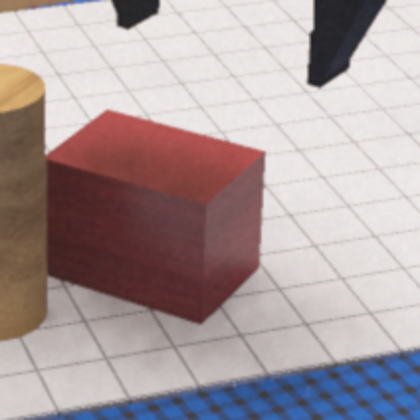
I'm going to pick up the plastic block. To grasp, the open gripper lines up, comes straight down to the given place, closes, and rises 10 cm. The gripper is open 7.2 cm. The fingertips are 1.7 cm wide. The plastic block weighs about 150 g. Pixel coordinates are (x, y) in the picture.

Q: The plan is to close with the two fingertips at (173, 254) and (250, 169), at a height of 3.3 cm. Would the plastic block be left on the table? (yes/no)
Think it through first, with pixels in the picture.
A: Way in: clear.
The fingers overlap it by 1.8 cm from their tips.
Width at the pads: 4.8 cm
Once gripped, the pads press on it head-on.
Weight: about 150 g
Center of mass: (152, 213), 2.5 cm horizontally from the middle of where it's gripped
The pads can hold that.
Answer: no
